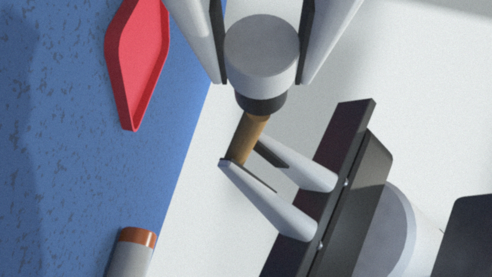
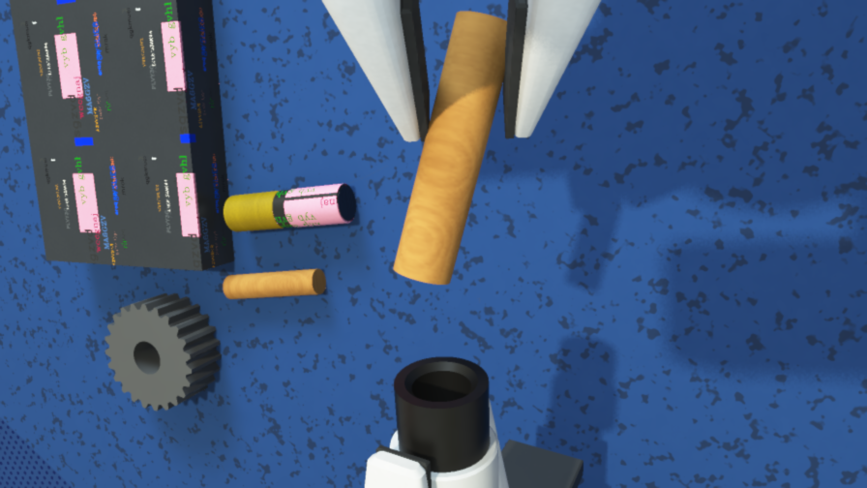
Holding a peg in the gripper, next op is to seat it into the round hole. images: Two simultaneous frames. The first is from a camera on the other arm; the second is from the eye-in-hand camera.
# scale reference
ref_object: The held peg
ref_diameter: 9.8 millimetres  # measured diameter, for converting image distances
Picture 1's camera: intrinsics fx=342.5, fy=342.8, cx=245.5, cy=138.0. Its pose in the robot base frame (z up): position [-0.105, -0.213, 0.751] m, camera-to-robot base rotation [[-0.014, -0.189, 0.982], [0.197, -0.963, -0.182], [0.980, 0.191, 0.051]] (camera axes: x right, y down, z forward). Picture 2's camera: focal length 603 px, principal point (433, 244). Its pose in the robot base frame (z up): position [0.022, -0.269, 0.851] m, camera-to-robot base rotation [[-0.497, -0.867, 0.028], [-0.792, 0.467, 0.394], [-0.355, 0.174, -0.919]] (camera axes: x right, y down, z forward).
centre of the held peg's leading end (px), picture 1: (258, 111)
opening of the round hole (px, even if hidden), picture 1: (260, 92)
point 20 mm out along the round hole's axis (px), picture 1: (260, 120)
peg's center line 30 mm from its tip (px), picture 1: (238, 151)
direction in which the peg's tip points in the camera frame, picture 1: [0.26, -0.52, -0.81]
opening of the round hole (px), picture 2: (441, 380)
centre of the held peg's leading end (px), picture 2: (421, 275)
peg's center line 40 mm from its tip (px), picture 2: (483, 33)
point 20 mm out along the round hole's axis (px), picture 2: (436, 274)
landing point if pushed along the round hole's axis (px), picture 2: (427, 374)
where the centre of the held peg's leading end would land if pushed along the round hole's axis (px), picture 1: (258, 83)
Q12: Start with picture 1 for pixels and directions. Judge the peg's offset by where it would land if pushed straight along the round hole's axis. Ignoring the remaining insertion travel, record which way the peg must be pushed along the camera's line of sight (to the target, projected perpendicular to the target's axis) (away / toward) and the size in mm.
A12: Toward, 3.3 mm
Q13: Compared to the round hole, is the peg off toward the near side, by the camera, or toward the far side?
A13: Toward the far side, 3.3 mm.
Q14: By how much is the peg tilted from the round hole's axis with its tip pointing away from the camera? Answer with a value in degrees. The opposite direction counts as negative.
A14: 10
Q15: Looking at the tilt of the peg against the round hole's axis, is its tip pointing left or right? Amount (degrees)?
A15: right, 17°
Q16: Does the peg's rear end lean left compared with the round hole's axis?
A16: yes
